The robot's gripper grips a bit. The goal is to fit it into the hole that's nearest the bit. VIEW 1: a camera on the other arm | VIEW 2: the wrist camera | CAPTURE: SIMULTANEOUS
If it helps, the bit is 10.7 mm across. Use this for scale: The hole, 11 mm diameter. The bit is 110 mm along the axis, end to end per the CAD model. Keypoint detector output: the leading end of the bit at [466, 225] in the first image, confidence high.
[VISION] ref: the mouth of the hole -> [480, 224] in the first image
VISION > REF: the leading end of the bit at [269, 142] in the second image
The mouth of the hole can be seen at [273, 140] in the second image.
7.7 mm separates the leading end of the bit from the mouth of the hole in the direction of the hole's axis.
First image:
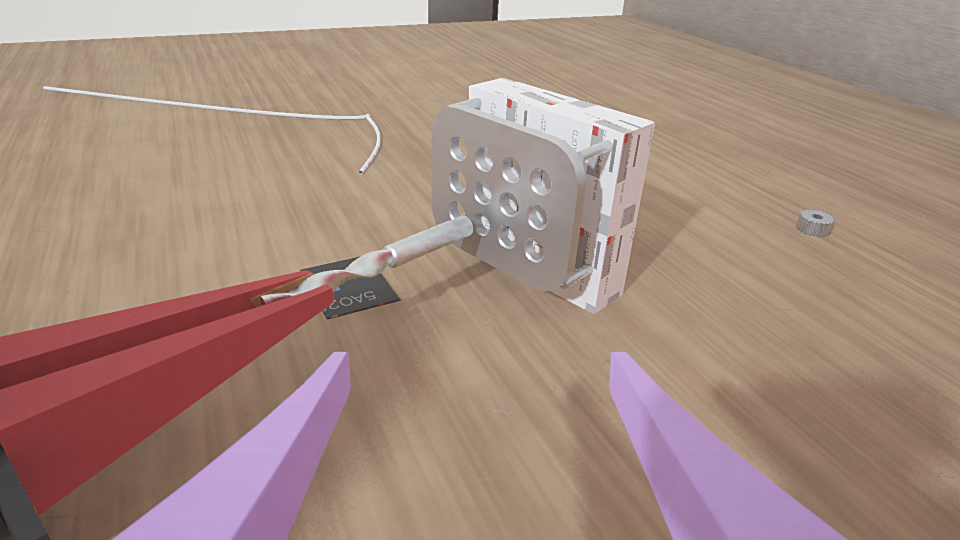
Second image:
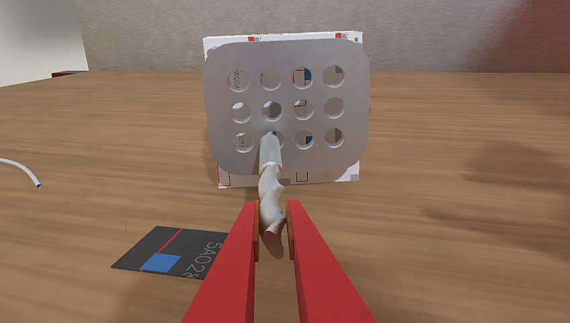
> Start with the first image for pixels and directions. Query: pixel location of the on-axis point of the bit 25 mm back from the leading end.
[429, 240]
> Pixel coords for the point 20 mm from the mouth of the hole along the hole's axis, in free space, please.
[452, 237]
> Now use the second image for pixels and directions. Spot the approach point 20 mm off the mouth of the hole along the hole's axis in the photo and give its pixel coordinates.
[274, 151]
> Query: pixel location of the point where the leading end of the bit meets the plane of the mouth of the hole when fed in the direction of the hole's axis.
[269, 138]
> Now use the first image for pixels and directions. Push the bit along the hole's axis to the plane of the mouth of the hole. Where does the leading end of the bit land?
[477, 220]
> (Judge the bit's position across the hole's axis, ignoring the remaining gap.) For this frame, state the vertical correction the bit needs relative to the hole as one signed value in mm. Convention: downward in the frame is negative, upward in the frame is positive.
-2.5 mm
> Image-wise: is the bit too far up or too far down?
Too far up
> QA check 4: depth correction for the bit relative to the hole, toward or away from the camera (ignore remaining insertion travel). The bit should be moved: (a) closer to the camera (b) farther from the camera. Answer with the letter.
a
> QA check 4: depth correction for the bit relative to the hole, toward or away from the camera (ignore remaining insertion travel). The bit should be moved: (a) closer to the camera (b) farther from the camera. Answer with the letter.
a
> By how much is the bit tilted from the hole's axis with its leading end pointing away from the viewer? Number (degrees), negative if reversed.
1
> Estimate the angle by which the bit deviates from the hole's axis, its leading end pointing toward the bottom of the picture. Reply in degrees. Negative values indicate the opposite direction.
1
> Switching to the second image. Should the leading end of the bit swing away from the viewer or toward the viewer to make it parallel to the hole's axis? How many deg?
1° toward
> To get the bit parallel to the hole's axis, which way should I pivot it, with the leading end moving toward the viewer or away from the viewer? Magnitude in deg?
1° toward
